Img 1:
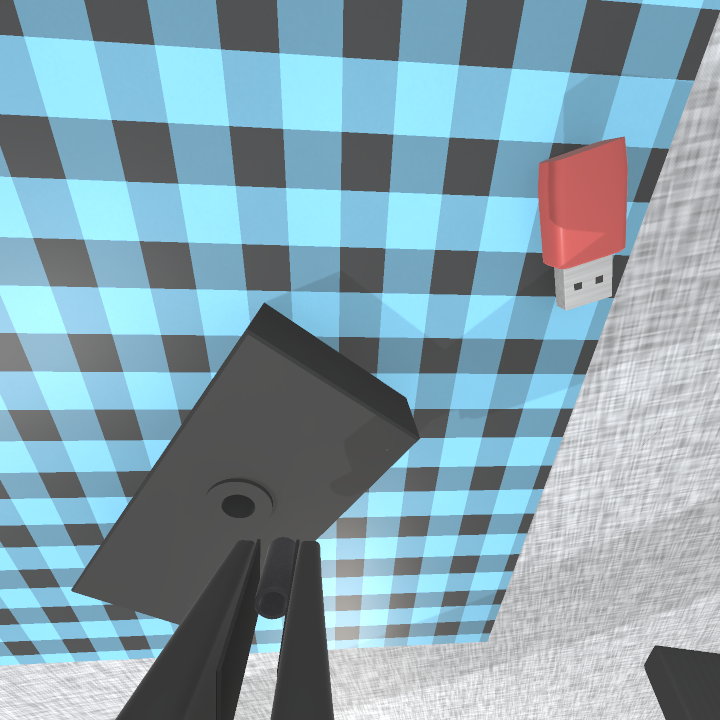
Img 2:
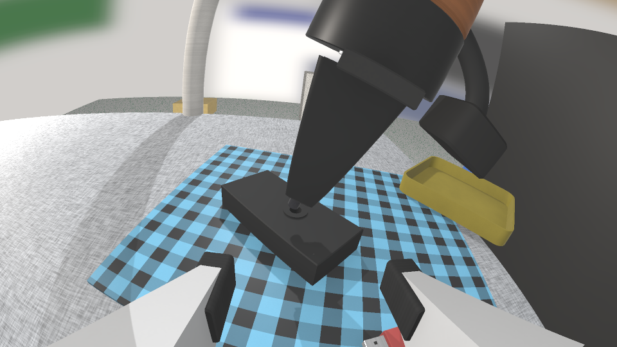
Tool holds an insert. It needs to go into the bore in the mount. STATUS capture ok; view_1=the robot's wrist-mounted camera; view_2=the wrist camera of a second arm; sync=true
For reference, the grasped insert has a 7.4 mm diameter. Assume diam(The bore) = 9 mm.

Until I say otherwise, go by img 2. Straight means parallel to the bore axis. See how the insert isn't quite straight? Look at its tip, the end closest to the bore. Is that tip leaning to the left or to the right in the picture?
Left
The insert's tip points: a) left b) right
a
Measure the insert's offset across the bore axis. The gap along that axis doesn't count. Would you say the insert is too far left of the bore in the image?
Yes
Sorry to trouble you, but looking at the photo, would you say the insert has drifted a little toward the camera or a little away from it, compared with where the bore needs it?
toward
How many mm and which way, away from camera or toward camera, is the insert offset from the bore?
13.5 mm toward the camera.
